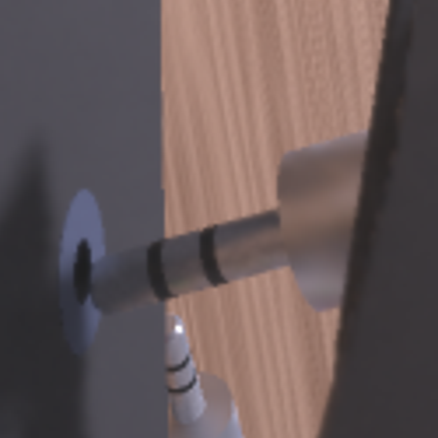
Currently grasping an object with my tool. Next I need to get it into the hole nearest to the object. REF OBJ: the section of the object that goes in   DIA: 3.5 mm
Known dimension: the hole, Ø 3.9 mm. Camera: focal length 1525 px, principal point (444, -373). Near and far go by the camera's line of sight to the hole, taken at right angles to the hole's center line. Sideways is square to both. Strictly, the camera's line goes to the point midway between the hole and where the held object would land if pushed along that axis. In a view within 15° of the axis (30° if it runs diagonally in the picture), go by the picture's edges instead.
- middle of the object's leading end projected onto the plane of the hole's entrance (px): (79, 289)
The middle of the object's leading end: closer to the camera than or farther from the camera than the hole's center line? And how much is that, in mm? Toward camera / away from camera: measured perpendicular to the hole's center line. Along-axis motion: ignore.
closer, 0.5 mm
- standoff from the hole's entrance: 1.1 mm
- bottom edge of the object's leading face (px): (98, 309)
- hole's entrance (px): (82, 270)
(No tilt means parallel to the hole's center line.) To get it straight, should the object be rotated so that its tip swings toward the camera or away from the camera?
Toward the camera
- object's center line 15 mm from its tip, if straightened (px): (331, 273)
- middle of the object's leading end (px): (96, 288)
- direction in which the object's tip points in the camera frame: [-0.95, 0.30, 0.09]
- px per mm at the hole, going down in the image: 17.0
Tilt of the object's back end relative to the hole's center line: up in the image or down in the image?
up
